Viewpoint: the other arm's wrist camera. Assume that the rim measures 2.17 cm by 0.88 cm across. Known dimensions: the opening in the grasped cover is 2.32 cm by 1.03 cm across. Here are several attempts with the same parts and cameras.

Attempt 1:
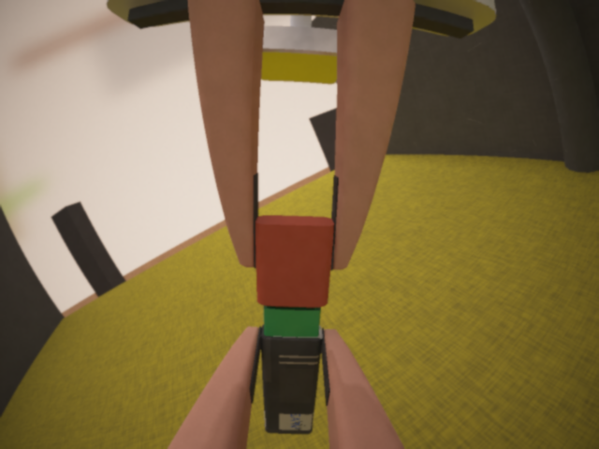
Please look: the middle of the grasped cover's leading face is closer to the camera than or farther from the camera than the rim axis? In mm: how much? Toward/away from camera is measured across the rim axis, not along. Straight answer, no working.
0.0 mm
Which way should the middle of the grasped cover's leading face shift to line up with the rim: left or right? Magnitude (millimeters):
0.0 mm
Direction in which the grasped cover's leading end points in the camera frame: [-0.03, 0.96, 0.26]

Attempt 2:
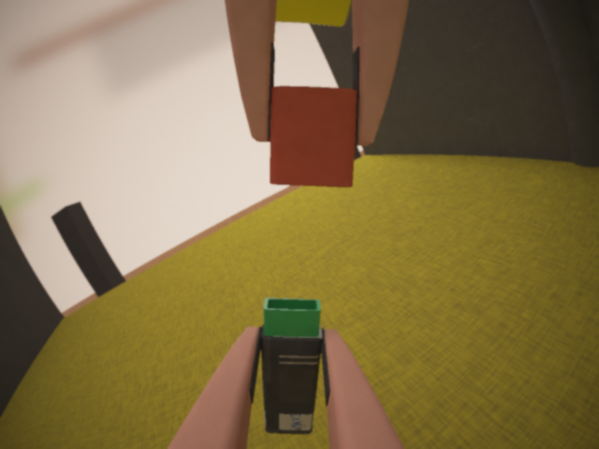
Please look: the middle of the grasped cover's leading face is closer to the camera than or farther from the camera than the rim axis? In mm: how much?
2.9 mm closer
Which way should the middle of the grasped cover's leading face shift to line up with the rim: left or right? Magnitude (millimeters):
4.9 mm left
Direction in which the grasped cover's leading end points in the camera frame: [-0.03, 0.96, 0.26]

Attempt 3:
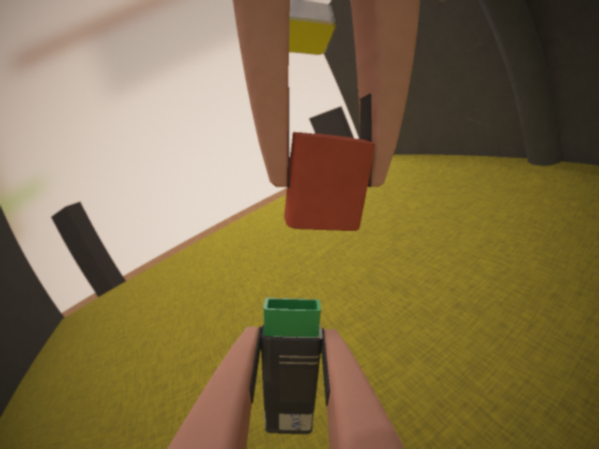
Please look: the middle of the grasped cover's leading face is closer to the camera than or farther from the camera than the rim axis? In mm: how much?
3.0 mm farther
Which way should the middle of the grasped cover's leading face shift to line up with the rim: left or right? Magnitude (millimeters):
9.4 mm left
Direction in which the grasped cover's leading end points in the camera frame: [-0.10, 0.92, 0.39]

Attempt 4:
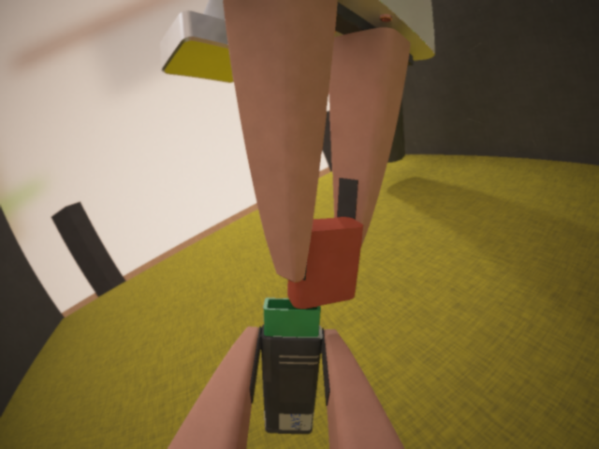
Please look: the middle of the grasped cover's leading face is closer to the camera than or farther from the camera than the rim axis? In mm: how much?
6.3 mm farther
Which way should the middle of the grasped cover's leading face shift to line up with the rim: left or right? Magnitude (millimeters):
11.2 mm left
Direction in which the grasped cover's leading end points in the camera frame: [-0.03, 0.95, 0.31]

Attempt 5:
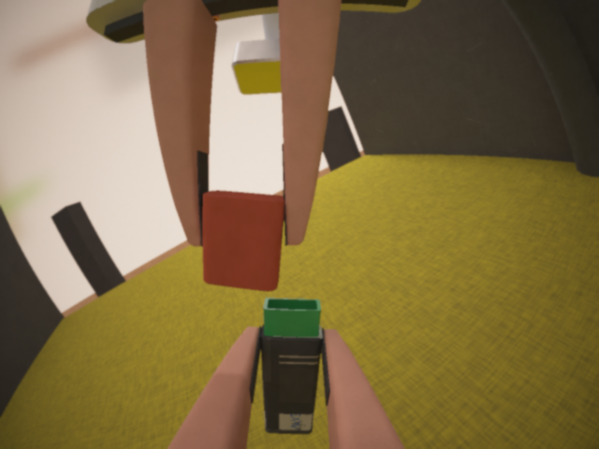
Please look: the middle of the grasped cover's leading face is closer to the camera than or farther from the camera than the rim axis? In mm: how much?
2.7 mm closer
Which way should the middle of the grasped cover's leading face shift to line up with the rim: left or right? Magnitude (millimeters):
18.7 mm right
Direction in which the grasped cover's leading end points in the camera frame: [-0.09, 0.96, 0.26]

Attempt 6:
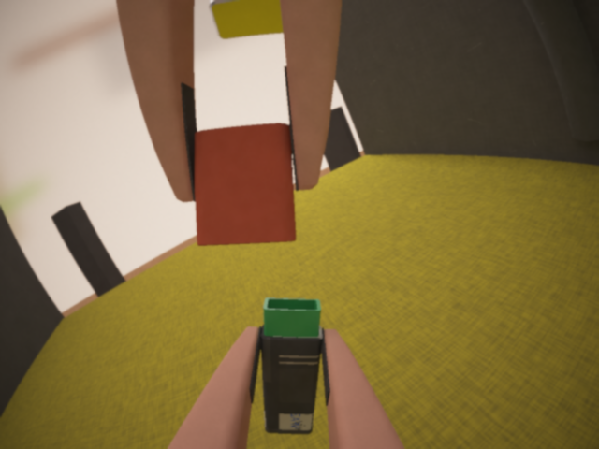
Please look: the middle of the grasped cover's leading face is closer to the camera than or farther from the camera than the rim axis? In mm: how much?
22.3 mm closer
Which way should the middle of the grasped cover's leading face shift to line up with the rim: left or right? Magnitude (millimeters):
14.2 mm right
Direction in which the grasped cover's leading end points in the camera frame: [0.05, 1.00, 0.00]

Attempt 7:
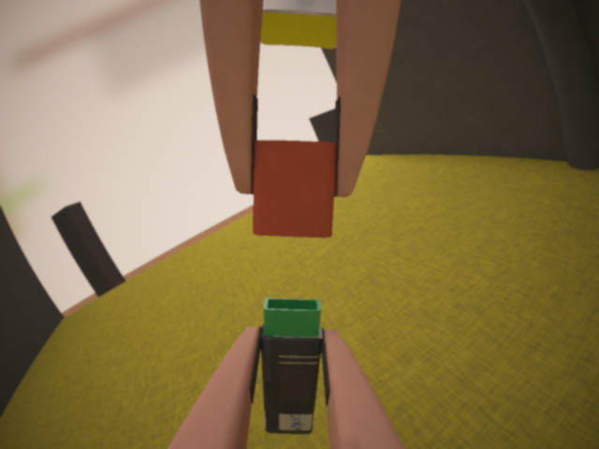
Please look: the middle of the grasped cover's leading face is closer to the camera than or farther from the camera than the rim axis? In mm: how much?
2.3 mm closer
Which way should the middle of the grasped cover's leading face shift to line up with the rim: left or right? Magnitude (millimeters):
0.7 mm right
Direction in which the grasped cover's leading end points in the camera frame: [-0.04, 0.99, 0.17]
